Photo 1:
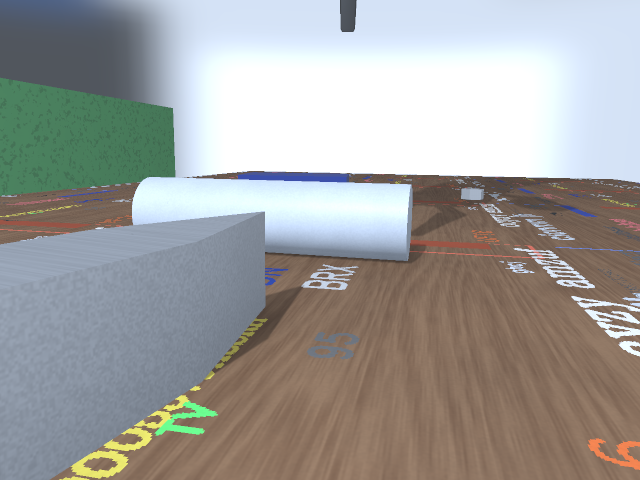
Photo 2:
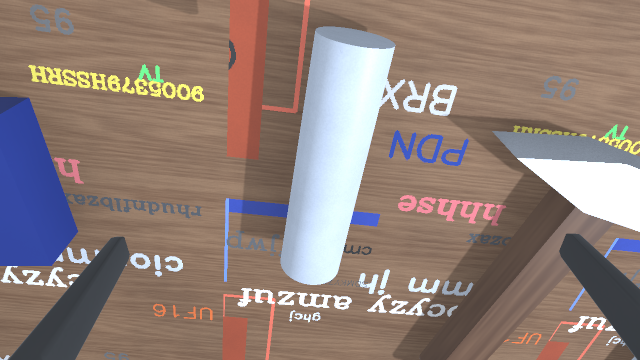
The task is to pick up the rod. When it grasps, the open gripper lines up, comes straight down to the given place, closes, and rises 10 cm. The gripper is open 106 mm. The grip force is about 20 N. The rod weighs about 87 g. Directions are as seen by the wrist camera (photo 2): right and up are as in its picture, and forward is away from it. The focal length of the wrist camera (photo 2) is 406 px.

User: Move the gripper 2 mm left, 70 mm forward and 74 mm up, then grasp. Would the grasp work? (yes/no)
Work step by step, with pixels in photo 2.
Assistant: Open fingertips: [202, 40] and [457, 41]
Their height above the table: 8 mm
Way in: clear.
The fingers overlap it by 24 mm from their tips.
Width at the pads: 32 mm
Once gripped, the pads press on it head-on.
Weight: about 87 g
Center of mass: [328, 168], 58 mm horizontally from the middle of where it's gripped
The pads can hold that.
Answer: yes

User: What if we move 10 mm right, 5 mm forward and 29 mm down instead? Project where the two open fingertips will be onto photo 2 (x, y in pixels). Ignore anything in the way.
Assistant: [177, 354] and [589, 349]
